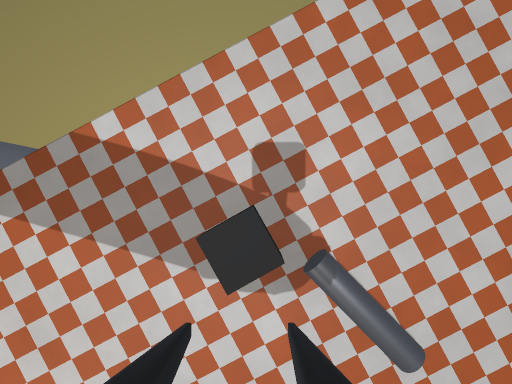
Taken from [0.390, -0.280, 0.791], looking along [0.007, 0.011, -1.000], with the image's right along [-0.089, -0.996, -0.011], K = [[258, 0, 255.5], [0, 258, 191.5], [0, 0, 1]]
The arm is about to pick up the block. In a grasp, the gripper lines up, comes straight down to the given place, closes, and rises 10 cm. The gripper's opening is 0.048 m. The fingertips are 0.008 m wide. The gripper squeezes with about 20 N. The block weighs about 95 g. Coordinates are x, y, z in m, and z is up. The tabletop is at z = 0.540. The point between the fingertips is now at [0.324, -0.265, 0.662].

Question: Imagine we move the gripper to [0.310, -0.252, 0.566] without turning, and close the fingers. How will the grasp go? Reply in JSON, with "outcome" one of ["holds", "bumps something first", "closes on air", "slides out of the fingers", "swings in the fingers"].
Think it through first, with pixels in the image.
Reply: Open fingertips: [207, 288] and [262, 288]
Their height above the table: 0.026 m
Way in: clear.
The fingers overlap it by 0.009 m from their tips.
They meet a corner or a slope.
That's too steep for friction to hold.
Answer: {"outcome": "slides out of the fingers"}

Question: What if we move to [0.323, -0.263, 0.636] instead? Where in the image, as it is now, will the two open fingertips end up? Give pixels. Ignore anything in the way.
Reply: [199, 307] and [279, 307]

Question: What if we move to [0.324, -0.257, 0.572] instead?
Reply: [210, 274] and [266, 274]

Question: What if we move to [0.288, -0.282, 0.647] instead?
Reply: [235, 377] and [321, 377]

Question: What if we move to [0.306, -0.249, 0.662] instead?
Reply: [162, 367] and [258, 367]

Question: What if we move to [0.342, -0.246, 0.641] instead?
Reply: [165, 282] and [248, 281]

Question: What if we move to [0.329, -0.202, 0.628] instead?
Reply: [107, 300] and [182, 300]
